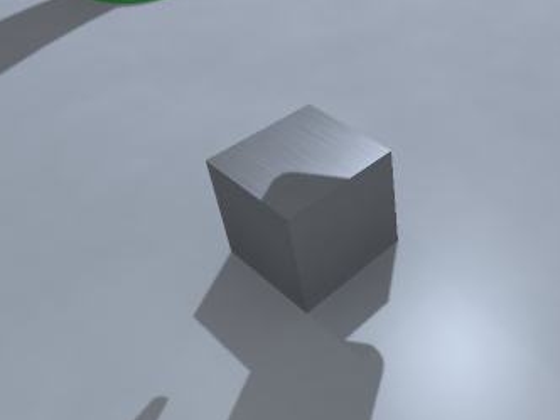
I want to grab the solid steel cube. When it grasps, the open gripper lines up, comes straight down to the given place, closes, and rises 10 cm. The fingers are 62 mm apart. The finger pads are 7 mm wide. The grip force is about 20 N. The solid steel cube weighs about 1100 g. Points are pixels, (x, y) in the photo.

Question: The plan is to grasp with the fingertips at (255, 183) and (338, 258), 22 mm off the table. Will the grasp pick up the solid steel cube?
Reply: Yes.
